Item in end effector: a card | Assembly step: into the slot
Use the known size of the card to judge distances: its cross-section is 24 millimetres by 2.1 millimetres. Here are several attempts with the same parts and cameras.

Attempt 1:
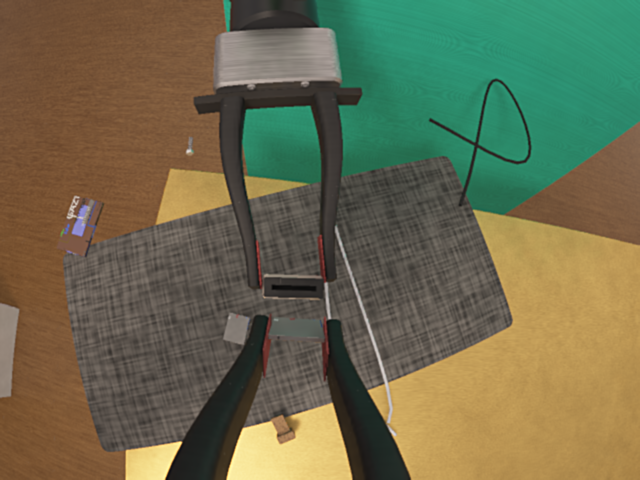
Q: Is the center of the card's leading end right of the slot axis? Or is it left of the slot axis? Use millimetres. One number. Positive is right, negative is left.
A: +1.1

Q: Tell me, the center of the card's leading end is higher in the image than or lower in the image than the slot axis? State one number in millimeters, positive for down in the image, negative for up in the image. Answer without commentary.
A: +16.2

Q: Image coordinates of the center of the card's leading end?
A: (297, 320)

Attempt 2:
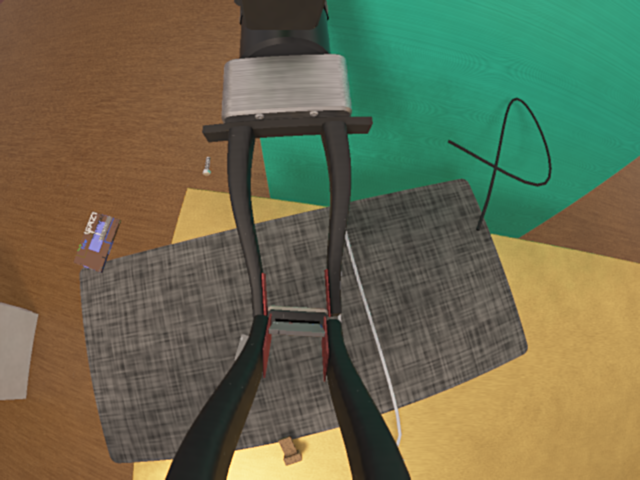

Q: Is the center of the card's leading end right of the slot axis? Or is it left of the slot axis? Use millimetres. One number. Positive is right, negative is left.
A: 0.0

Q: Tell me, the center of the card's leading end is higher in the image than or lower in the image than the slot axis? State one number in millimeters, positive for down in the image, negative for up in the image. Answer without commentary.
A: 0.0

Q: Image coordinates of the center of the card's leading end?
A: (297, 325)

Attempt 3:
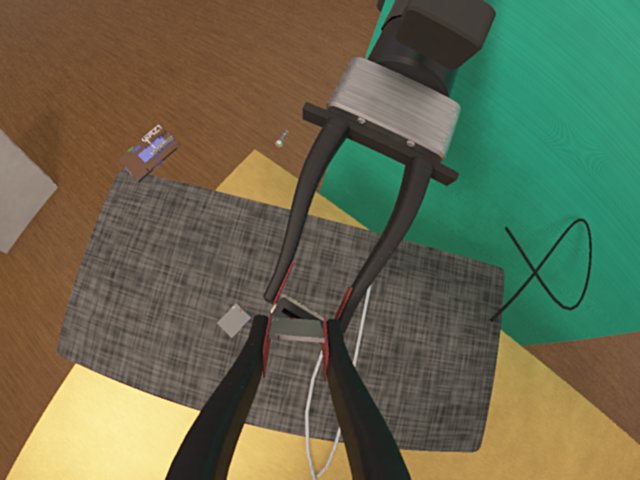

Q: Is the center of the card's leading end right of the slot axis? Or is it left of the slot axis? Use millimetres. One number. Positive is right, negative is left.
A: -2.6

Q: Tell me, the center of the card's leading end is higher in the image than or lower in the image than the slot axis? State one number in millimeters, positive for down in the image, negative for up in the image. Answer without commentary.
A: -1.6

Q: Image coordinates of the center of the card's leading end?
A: (297, 320)

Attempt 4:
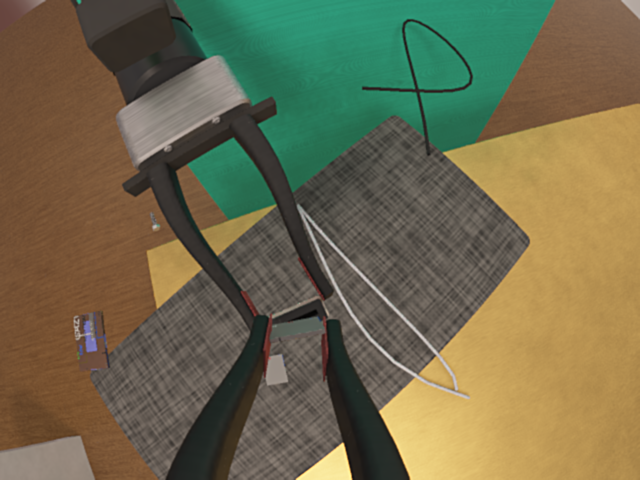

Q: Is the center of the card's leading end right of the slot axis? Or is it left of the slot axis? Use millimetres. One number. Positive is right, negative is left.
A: +0.1

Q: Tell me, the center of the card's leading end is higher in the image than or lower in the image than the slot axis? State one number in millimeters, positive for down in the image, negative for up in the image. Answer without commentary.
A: +0.5

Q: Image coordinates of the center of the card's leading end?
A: (295, 322)

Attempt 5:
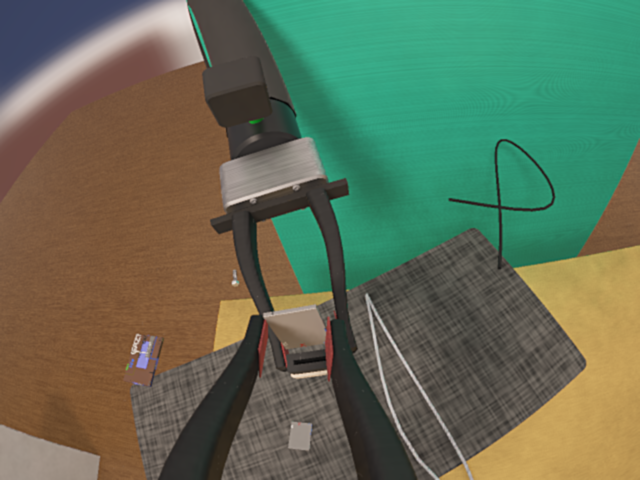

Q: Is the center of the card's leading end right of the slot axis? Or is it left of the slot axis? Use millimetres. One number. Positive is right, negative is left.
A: +2.0

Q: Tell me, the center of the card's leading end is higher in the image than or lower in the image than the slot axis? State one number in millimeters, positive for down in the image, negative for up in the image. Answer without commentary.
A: -3.9

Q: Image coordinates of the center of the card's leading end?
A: (308, 344)

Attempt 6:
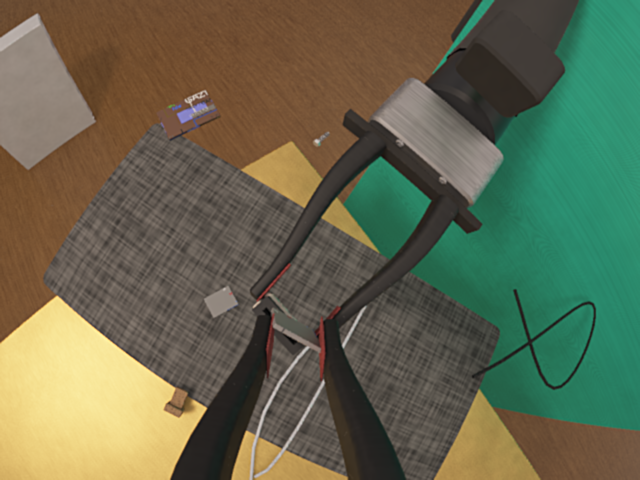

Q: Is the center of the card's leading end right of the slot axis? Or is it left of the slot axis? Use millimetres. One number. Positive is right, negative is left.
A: +6.7

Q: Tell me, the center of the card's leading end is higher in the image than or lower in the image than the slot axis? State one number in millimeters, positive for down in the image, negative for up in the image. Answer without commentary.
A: -3.9

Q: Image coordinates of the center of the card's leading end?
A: (292, 320)
